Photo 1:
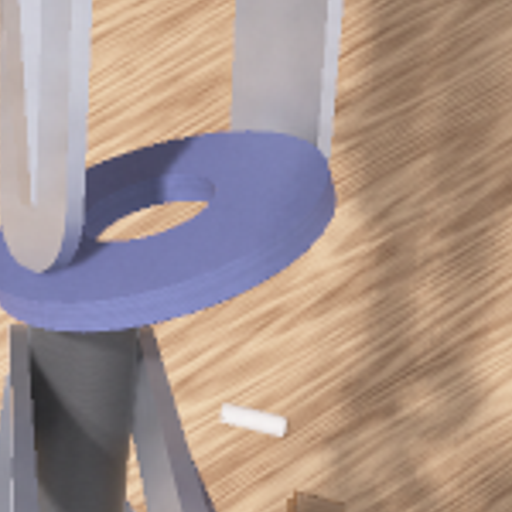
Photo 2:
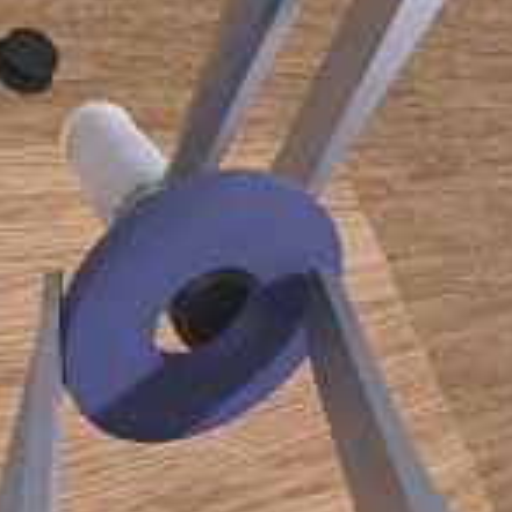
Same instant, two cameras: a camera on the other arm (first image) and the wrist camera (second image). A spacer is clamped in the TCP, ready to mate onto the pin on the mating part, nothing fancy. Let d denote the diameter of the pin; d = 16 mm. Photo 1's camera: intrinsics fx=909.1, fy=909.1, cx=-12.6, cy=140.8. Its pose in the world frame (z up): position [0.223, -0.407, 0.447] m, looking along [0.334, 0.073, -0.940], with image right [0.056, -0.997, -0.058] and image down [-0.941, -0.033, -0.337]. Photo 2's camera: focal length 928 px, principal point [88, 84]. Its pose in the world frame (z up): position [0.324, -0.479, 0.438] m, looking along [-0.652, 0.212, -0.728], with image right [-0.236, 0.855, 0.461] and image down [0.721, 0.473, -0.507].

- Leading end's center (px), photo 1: [156, 233]
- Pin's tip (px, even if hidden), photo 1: [85, 276]
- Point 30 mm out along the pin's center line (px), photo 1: [95, 73]
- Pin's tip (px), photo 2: [223, 315]
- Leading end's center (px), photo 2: [197, 302]
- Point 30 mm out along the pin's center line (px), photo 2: [290, 411]
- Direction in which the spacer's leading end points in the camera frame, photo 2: [-0.40, -0.41, 0.82]
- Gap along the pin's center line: 9 mm
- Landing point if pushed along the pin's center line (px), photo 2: [183, 280]
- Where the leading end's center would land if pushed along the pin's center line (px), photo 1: [151, 288]

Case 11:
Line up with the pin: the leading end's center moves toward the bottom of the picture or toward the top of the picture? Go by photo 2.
Down

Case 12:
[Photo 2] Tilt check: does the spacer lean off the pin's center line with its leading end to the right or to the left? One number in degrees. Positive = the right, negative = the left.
-15

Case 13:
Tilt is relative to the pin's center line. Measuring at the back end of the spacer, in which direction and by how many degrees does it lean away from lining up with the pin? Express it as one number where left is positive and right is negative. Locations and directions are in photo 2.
-15°

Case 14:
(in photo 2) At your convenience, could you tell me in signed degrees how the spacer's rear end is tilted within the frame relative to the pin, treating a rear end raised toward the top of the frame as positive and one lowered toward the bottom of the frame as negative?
-15°

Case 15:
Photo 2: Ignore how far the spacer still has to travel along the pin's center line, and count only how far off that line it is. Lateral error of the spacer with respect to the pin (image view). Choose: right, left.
Left

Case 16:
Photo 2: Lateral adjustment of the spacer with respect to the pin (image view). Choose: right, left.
Right

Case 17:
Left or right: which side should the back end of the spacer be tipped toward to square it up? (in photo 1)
Right
